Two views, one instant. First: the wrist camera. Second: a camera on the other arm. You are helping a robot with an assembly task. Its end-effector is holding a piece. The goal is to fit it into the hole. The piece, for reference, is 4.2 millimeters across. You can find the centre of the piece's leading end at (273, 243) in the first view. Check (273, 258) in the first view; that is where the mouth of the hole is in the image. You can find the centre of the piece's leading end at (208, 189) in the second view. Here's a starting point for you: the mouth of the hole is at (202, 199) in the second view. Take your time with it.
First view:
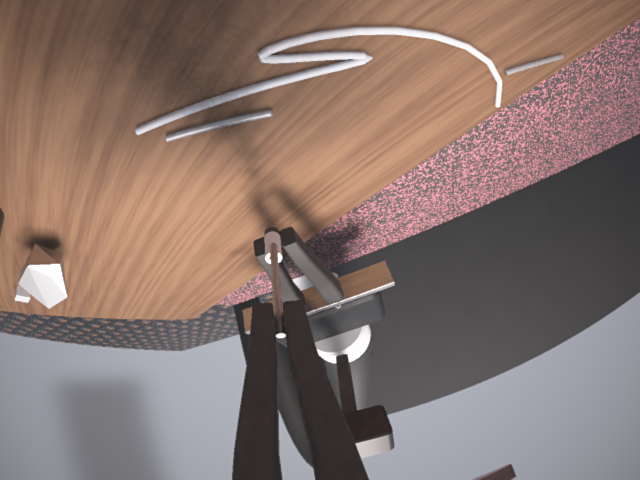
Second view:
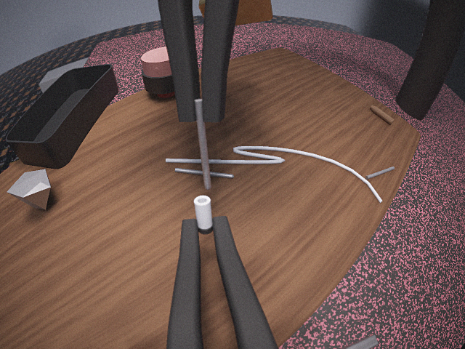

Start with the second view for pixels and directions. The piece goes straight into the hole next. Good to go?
No. Swing the piece's rear end 4° further from the camera, pivoting on its tip. Move the piece 4.3 mm to the left and 10.5 mm nearer to the camera. Then guide it straight in.
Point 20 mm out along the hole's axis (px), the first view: (275, 285)
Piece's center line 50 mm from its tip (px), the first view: (279, 326)
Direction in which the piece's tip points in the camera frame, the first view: [-0.15, -0.71, 0.69]
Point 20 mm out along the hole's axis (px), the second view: (198, 168)
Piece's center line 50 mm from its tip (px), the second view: (199, 109)
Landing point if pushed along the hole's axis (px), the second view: (208, 189)
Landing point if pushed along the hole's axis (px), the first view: (273, 243)
